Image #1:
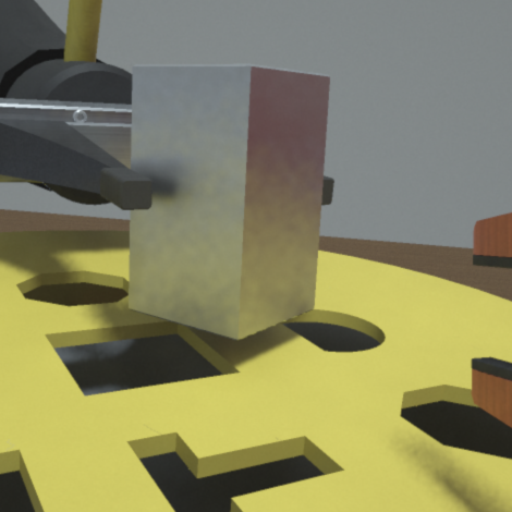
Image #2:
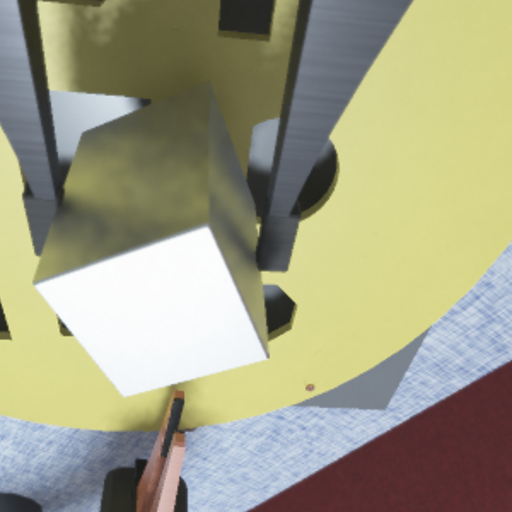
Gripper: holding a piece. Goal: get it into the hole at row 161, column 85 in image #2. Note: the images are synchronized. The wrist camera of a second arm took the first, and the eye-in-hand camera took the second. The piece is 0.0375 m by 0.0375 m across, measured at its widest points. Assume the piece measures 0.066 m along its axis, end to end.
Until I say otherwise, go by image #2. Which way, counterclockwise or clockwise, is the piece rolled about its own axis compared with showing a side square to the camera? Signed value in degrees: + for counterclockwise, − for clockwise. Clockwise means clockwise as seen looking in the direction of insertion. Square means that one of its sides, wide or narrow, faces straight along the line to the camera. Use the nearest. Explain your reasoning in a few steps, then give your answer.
Across its tip, its midline runs from (117, 190) to (232, 147)
Square to the camera, that would run from (109, 160) to (235, 177)
So it's rolled about 29° counterclockwise
So: +29

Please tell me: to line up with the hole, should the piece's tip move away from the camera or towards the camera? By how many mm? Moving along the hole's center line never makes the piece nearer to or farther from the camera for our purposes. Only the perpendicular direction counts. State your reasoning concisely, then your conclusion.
Image #2: tip at (173, 169), hole at (85, 161)
Image #1: tip at (223, 310), hole at (138, 352)
Let g be the gap along the axis, d the offset away from image #2's camera, and s the offset to the right in image #2
s ≈ 25.3 mm
In image #2 it looks -6.6 mm out along the axis: 0.52 g + 0.84 d - 0.11 s = -6.6
In image #1 it looks 12.3 mm out along the axis: 0.92 g - 0.38 d + 0.07 s = 12.3
Solving: g = 7.6 mm, d = -9.3 mm
So: Away, 9.3 mm

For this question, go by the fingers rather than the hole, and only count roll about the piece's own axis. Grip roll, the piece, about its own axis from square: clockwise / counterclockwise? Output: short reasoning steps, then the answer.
Across its tip, its midline runs from (117, 190) to (232, 147)
Square in the fingers, that would run from (109, 164) to (235, 174)
So it's rolled about 26° counterclockwise
So: Counterclockwise

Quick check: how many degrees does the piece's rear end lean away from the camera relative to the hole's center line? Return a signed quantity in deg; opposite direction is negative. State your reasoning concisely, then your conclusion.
If it were straight, the piece would be seen about 30° from end-on
It's seen about 28° from end-on
Its rear end leans 30 - 28 = 2° towards the camera, so its tip points away from the camera
So: -2

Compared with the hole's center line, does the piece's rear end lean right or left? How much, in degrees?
Left, 1 degree

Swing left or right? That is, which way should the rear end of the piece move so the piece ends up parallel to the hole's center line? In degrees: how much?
Right, 1 degree

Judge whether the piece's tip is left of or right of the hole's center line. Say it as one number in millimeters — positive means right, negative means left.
+25.3

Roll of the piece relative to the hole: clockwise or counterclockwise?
Counterclockwise
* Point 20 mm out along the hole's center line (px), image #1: (141, 279)
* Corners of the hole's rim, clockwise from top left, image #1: (44, 334), (178, 320), (240, 372), (84, 396)
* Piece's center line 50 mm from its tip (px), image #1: (230, 131)
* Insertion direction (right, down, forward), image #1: [-0.07, 0.97, 0.22]
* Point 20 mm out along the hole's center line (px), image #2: (75, 199)
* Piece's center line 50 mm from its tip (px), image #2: (163, 277)
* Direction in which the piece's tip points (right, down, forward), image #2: [-0.02, -0.76, 0.65]
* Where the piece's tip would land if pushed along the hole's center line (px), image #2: (174, 155)
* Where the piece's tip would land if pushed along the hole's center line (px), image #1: (221, 335)
